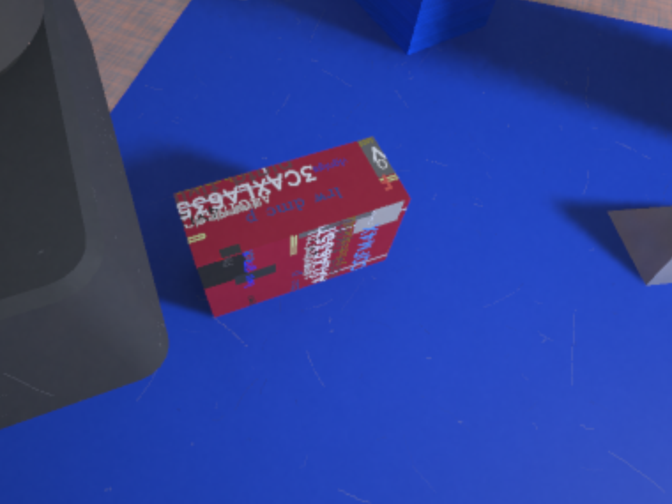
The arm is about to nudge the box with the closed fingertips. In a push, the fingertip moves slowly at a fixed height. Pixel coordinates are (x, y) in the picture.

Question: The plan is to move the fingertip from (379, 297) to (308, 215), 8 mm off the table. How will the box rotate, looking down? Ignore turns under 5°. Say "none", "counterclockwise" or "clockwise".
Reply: counterclockwise
